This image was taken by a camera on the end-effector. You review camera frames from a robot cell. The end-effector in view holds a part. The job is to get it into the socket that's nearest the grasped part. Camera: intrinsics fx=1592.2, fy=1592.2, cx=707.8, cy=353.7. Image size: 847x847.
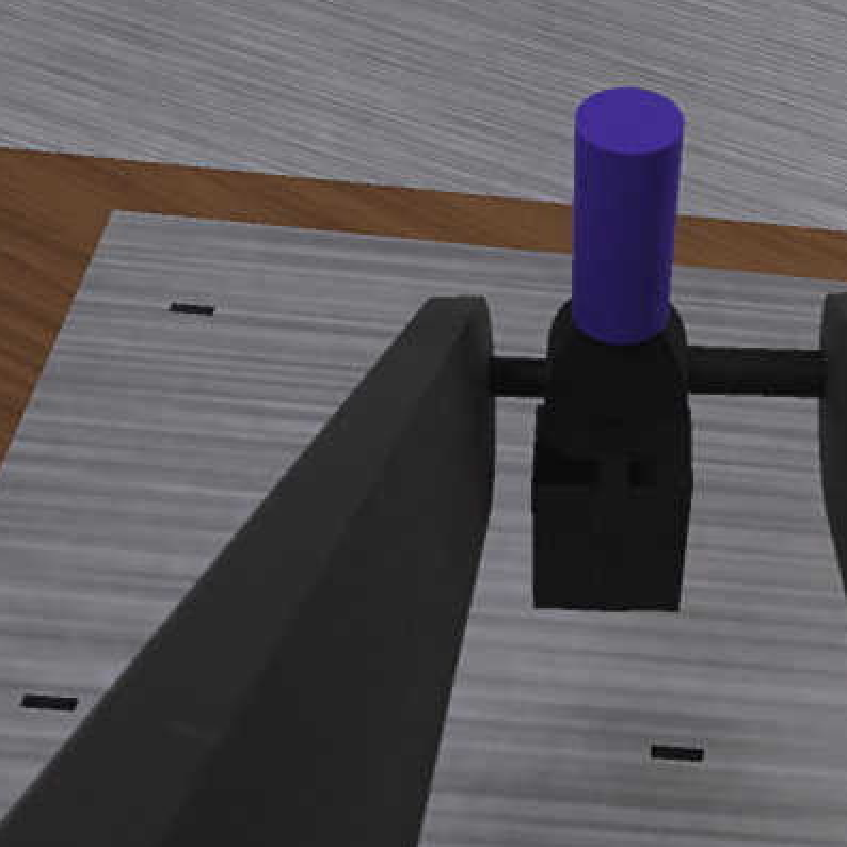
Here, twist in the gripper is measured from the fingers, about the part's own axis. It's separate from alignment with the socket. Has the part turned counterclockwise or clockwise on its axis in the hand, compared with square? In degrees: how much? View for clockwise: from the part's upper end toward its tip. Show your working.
Across its tip, its midline runs from (581, 607) to (629, 608)
Square in the fingers, that would run from (581, 607) to (629, 608)
So it's rolled about 0°
Final answer: 0 degrees
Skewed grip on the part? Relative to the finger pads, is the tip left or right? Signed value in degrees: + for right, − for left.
-3
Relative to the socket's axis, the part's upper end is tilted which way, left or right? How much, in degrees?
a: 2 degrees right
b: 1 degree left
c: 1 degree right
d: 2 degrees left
d
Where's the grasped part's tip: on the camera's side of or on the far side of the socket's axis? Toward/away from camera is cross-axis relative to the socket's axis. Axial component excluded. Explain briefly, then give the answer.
Tip at (605, 608), socket at (677, 753)
Gap along the axis ≈ 10.2 mm
Pushed straight in, it lands at (597, 681)
Its miss has a component of 60.2 px away from the camera
Scale that way ≈ 11.17 px/mm
Offset = 60.2 / 11.17 = 5.4 mm
Final answer: Far side
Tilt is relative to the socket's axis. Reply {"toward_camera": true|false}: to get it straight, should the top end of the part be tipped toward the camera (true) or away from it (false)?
{"toward_camera": false}
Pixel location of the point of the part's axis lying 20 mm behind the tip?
(613, 444)
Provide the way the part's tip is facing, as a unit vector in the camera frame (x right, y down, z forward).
[-0.08, 0.66, 0.75]
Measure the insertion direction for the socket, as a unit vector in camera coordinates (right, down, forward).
[-0.11, 0.69, 0.72]
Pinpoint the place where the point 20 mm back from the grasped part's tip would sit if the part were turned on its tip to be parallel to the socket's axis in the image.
(623, 435)
